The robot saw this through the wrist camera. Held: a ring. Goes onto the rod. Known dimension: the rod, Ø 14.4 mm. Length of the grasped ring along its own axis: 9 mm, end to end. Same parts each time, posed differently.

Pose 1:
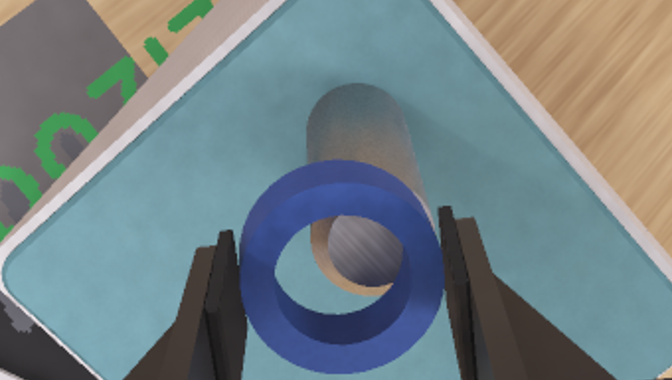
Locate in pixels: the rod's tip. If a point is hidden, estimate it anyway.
(374, 244)
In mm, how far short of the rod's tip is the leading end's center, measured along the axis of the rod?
0.7 mm

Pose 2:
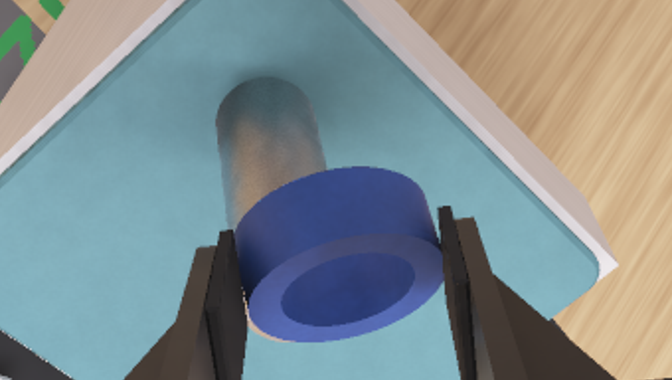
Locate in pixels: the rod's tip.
(297, 304)
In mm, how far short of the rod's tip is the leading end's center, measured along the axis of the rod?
4.8 mm

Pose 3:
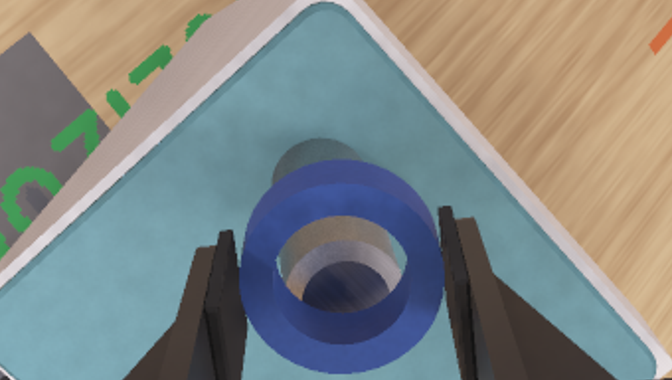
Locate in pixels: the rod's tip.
(346, 303)
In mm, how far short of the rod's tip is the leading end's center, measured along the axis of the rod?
3.0 mm

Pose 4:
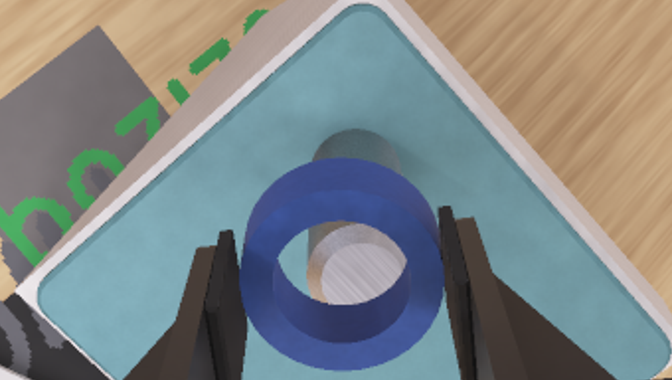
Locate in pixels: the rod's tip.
(362, 281)
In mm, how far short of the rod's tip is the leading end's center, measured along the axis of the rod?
19.7 mm

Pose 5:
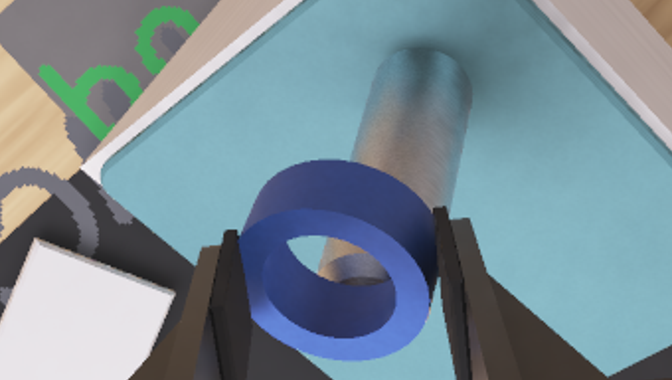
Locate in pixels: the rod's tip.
(369, 309)
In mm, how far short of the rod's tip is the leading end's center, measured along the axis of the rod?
1.4 mm

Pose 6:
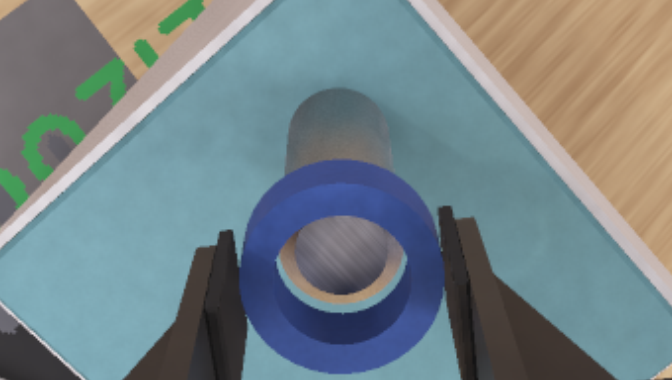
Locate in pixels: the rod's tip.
(341, 252)
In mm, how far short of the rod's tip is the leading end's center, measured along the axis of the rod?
0.2 mm

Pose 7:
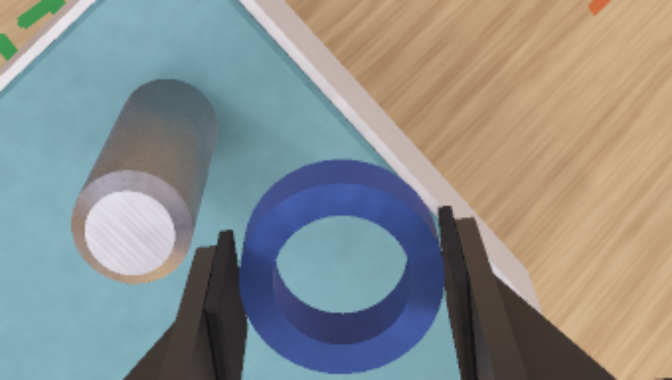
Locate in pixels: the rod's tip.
(129, 233)
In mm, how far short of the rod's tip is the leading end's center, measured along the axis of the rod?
8.8 mm

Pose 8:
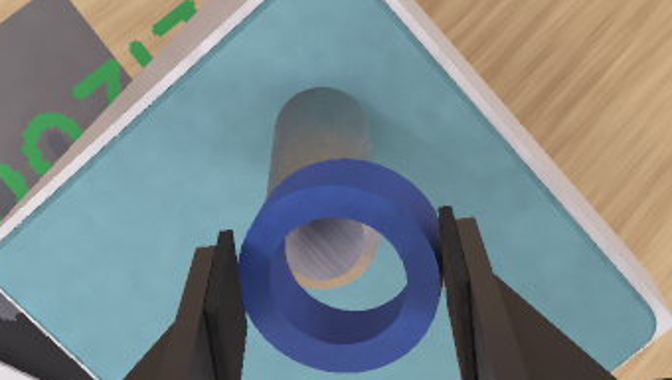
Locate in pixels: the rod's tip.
(321, 240)
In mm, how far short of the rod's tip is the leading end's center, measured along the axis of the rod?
11.4 mm
